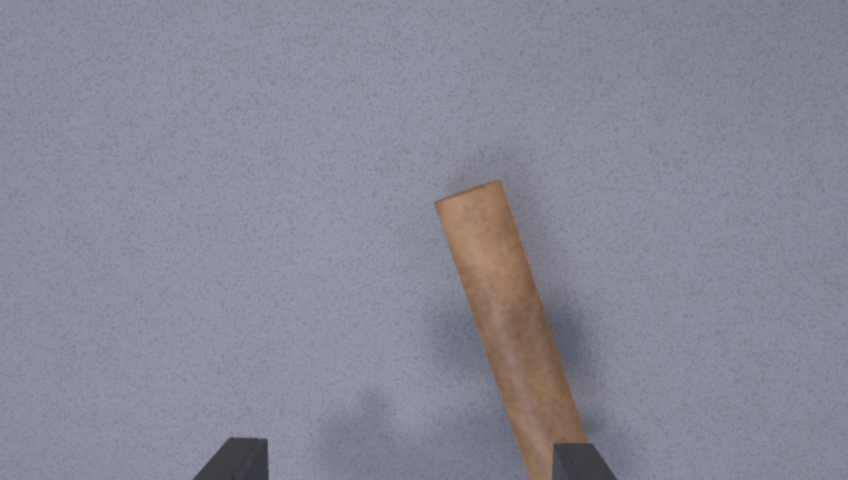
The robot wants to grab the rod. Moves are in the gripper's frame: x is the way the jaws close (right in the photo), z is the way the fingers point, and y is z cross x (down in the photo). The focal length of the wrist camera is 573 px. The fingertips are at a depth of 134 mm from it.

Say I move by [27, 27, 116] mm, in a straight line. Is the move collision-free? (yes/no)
no

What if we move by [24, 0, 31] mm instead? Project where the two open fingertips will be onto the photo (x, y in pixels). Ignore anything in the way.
[382, 415] and [613, 419]

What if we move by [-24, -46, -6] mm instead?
[141, 281] and [450, 285]

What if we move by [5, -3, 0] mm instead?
[290, 457] and [574, 462]
